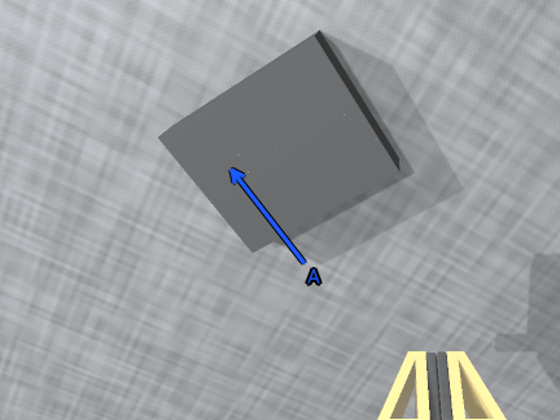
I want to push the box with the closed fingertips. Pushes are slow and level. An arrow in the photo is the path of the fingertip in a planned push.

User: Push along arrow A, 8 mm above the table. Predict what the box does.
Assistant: It slides, and turns clockwise by about 35° (seen from above).
